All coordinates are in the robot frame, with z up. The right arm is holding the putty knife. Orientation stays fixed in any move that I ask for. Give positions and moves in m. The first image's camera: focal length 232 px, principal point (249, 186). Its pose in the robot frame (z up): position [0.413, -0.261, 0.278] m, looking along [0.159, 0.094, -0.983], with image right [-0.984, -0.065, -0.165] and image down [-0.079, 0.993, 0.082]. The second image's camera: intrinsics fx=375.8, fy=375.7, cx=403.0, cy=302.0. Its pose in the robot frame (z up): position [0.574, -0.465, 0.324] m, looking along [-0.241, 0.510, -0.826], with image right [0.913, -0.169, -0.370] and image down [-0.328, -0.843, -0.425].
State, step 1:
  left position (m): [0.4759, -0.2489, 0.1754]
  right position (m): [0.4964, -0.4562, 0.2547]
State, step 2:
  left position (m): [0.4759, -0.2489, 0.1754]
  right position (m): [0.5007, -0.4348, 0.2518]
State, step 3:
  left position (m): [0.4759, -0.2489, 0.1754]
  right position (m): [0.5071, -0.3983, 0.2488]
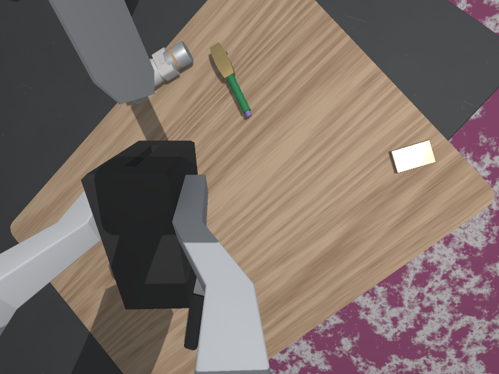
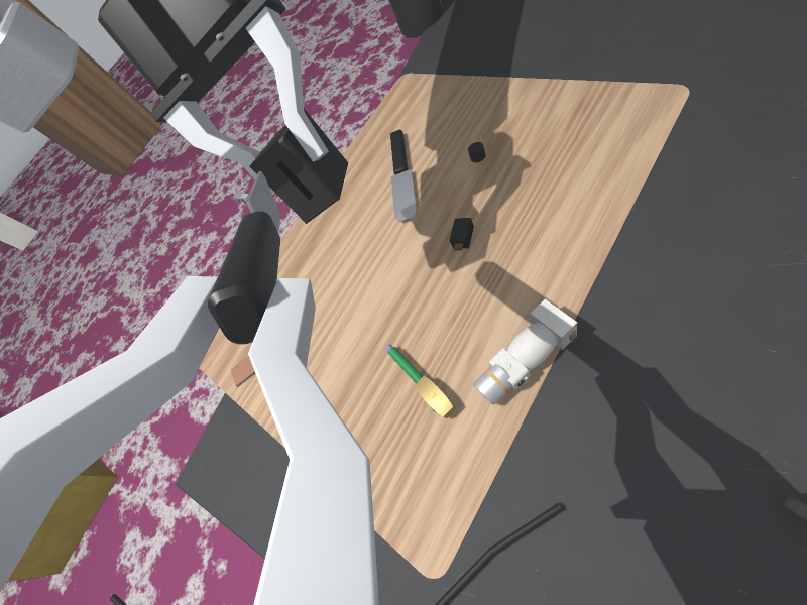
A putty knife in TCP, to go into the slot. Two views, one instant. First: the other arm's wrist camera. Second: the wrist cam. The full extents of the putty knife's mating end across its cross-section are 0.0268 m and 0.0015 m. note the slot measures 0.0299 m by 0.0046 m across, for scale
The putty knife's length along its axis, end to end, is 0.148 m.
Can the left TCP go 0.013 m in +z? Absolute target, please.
[0.4759, -0.2489, 0.1884]

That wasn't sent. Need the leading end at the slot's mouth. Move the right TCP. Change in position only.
[0.0072, 0.0203, -0.0153]
